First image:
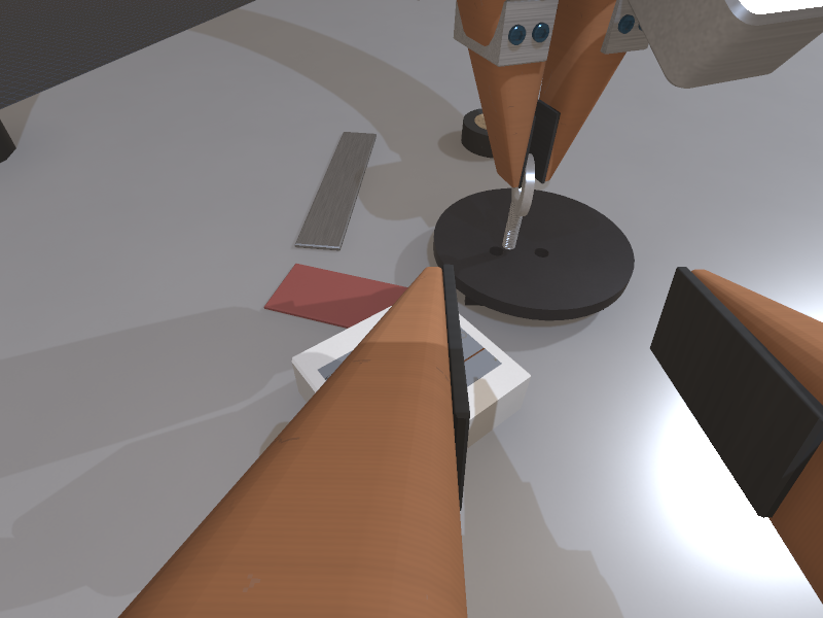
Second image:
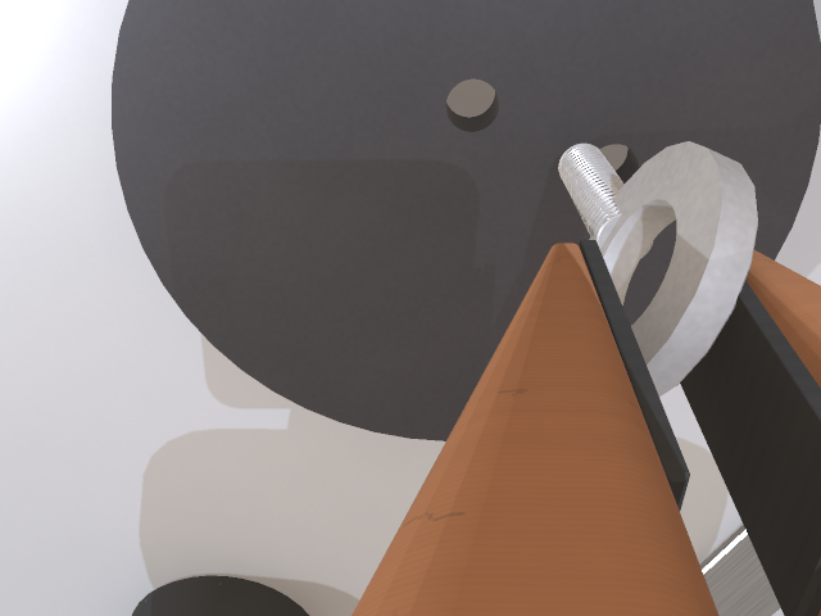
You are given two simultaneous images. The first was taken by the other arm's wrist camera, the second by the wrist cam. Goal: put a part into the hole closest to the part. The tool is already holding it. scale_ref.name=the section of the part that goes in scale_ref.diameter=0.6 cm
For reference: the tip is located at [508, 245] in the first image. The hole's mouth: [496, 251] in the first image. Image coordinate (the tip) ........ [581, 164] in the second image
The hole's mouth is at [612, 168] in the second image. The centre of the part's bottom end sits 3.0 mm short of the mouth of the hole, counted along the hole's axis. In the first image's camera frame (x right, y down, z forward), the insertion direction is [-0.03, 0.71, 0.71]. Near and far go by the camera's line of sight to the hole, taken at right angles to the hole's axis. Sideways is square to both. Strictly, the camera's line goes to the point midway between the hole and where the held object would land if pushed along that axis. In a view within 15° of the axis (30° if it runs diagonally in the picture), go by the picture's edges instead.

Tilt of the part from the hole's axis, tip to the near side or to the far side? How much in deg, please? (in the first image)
2° to the far side
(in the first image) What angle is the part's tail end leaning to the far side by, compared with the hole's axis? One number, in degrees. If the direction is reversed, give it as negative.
-2
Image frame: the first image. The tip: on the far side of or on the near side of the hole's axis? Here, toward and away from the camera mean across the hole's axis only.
far side
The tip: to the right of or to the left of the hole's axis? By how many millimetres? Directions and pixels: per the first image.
4.9 mm right
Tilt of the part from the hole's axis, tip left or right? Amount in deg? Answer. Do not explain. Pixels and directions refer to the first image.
1° left
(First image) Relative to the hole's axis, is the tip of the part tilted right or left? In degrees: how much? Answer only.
1° left
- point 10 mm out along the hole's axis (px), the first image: [499, 233]
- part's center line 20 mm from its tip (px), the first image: [517, 208]
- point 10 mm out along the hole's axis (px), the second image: [630, 198]
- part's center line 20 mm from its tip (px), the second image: [618, 226]
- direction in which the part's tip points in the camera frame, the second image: [0.01, -0.49, 0.87]
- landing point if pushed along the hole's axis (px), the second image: [577, 156]
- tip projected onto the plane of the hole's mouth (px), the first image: [507, 250]
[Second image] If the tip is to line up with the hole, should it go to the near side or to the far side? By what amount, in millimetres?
4.0 mm to the far side
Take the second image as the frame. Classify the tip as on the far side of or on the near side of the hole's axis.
near side
